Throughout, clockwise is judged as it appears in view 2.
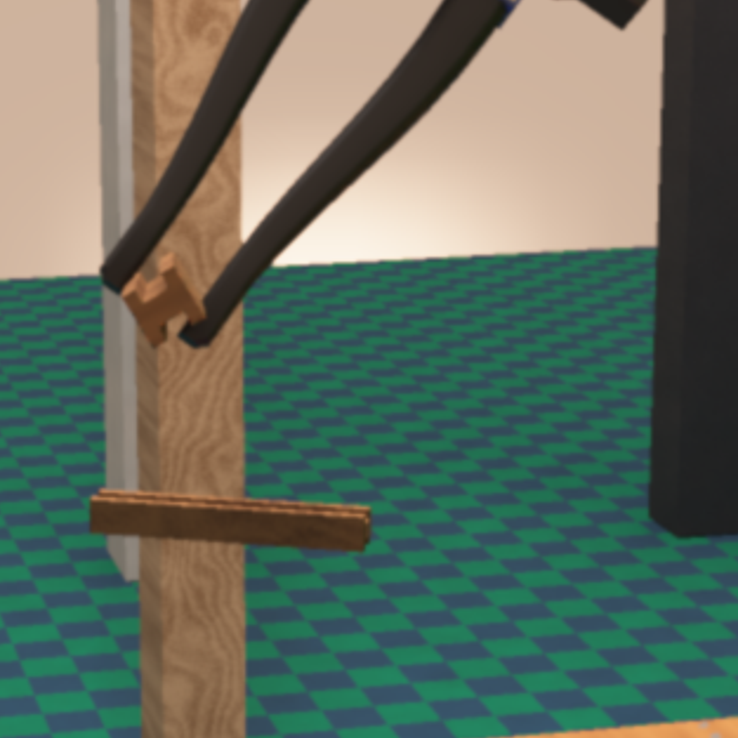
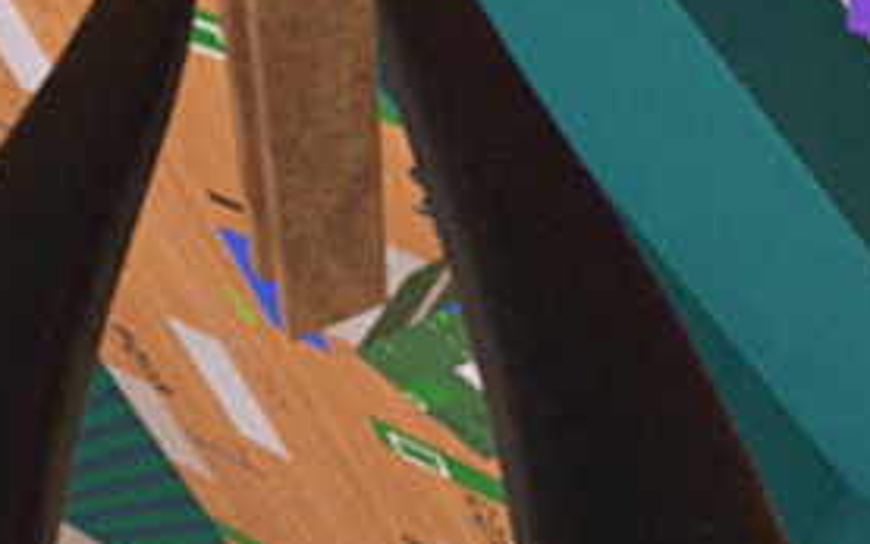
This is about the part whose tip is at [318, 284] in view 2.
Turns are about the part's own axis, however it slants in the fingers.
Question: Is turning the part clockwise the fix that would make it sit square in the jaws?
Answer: yes
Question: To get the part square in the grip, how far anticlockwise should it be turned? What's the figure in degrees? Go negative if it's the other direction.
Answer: -23
